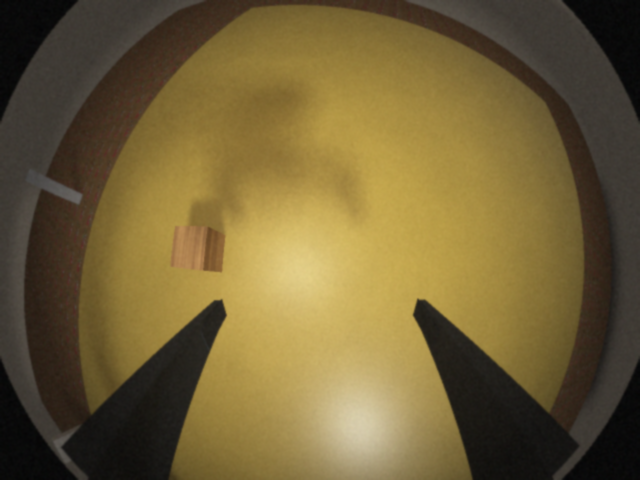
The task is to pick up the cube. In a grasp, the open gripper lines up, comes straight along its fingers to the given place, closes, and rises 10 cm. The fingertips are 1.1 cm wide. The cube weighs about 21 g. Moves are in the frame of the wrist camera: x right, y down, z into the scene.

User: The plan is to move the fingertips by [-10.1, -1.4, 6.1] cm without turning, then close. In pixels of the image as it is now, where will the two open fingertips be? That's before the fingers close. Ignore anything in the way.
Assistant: [160, 262] and [252, 266]

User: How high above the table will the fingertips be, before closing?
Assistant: 1.0 cm

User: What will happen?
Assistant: It's held firmly, and lifts cleanly.
